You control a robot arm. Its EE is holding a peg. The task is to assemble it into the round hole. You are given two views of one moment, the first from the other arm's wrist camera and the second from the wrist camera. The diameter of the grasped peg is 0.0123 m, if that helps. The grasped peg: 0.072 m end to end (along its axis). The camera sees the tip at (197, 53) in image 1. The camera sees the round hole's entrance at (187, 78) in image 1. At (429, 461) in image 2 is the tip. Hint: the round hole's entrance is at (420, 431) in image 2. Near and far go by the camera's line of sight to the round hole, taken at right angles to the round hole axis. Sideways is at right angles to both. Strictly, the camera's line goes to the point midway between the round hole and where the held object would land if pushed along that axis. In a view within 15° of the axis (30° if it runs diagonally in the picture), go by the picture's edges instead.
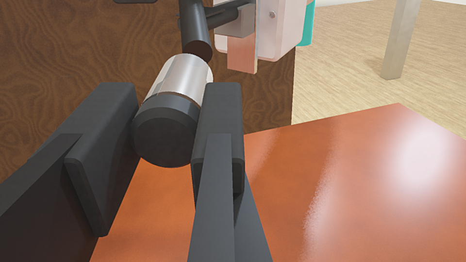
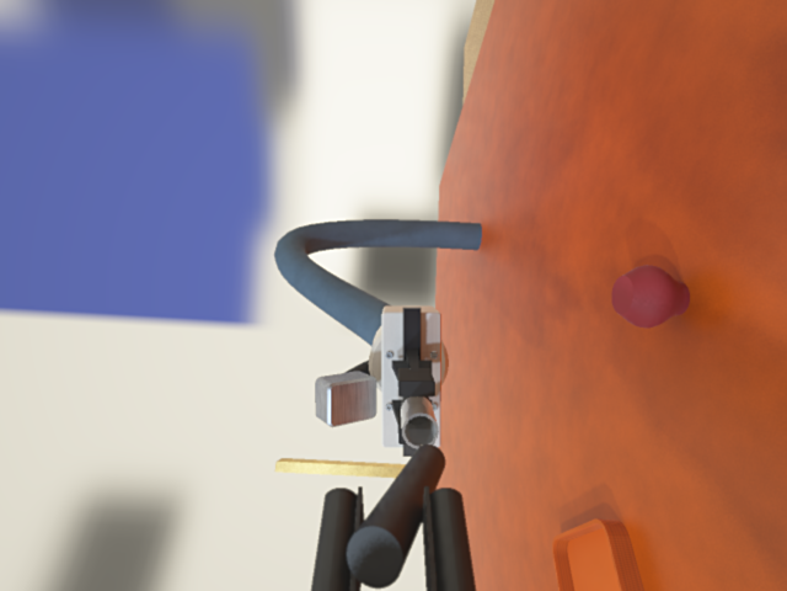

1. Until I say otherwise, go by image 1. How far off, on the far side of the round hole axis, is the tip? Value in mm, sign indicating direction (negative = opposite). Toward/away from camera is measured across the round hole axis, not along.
1.4
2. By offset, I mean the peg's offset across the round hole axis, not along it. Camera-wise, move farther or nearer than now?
Nearer
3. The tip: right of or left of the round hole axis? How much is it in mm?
0.7 mm right
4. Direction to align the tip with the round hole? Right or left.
left
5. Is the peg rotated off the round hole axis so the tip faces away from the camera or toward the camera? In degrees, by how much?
9.9° away
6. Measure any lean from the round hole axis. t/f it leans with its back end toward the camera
true
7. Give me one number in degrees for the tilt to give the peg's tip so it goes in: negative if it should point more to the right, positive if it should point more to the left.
+13.6°
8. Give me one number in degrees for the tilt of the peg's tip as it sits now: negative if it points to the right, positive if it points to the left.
-13.6°
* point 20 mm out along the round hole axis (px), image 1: (194, 57)
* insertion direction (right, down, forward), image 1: [0.00, 0.55, -0.83]
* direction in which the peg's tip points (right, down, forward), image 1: [0.16, 0.73, -0.67]
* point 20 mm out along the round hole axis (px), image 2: (423, 450)
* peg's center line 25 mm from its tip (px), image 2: (416, 483)
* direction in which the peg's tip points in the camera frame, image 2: [0.24, 0.10, 0.97]
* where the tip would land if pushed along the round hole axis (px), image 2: (423, 431)
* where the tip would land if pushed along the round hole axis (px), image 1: (188, 83)
